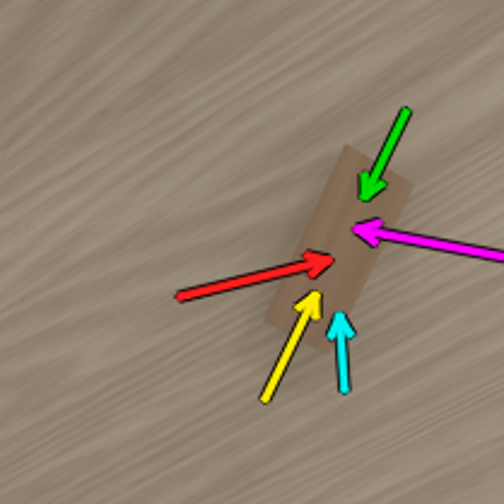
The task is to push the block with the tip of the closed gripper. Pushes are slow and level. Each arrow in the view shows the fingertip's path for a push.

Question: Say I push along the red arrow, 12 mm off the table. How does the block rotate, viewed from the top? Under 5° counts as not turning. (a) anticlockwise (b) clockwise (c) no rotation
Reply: a
